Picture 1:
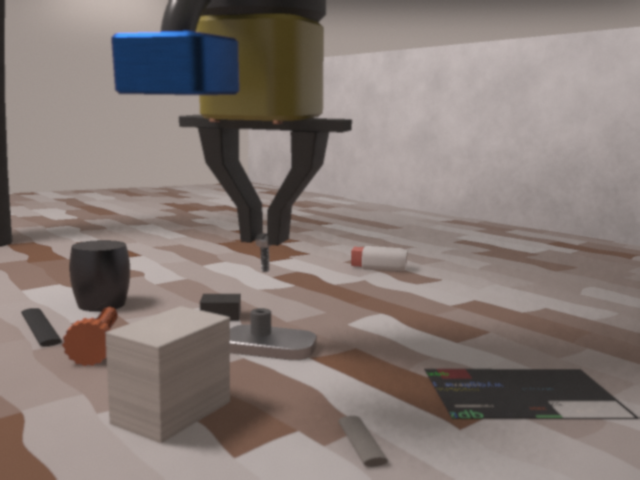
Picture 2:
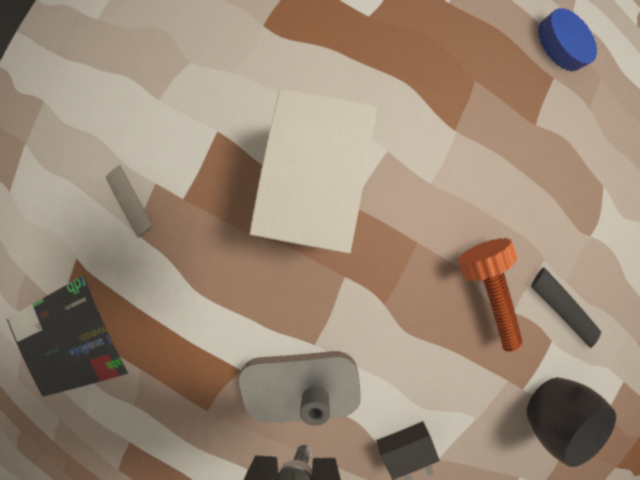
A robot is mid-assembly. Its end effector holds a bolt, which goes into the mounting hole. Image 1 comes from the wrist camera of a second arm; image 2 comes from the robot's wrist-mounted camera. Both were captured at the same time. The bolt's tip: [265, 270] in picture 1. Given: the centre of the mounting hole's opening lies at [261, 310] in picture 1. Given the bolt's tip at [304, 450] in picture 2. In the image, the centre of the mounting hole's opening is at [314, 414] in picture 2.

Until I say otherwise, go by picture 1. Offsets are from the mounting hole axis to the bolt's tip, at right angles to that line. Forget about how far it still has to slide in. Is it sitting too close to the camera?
Yes

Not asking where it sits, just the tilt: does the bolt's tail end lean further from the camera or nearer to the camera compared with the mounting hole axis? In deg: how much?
16.8 degrees nearer

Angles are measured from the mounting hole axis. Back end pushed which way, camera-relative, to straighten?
Away from the camera.

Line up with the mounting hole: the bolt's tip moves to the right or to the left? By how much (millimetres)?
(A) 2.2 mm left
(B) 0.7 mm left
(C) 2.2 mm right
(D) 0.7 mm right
A

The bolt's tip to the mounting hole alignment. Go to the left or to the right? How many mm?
2.2 mm left
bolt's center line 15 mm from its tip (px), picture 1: [264, 247]
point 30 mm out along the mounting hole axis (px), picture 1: [261, 259]
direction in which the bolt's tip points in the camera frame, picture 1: [-0.02, 0.88, 0.47]
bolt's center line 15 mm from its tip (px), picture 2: [297, 470]
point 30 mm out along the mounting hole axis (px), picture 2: [313, 464]
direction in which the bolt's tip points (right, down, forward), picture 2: [0.08, 0.22, 0.97]
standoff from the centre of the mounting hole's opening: 24.5 mm
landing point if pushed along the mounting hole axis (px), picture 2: [307, 411]
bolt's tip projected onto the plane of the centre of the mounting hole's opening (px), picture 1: [264, 312]

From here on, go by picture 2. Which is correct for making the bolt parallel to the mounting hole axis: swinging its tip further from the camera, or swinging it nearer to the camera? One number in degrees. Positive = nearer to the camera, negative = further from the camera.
16.0
